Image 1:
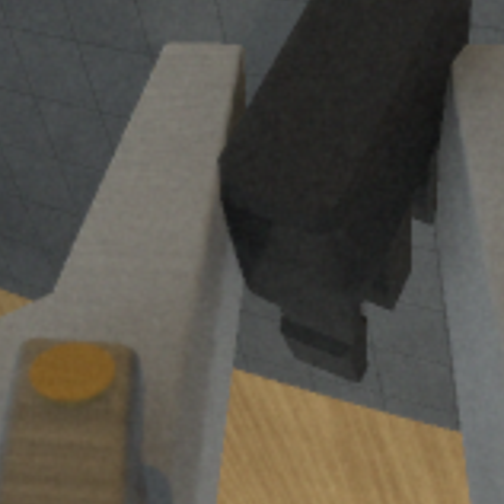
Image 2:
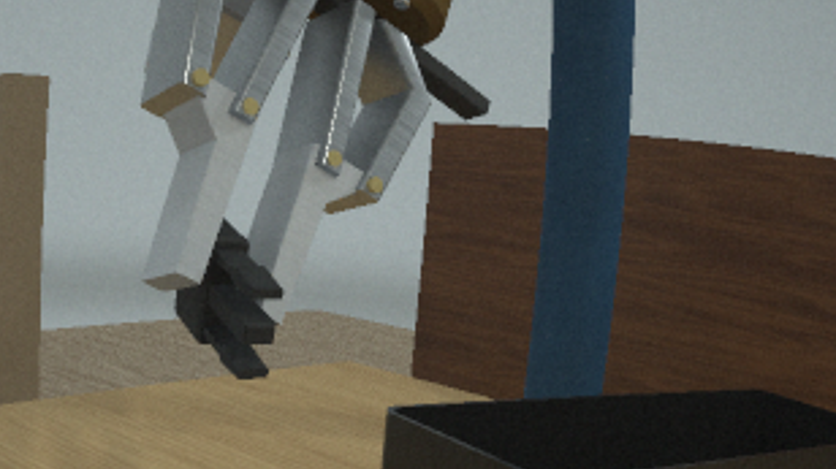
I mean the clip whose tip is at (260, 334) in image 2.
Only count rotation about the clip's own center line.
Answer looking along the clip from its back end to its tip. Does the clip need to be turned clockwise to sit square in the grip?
No

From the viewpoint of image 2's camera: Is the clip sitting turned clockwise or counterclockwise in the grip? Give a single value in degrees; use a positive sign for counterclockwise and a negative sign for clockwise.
24.1
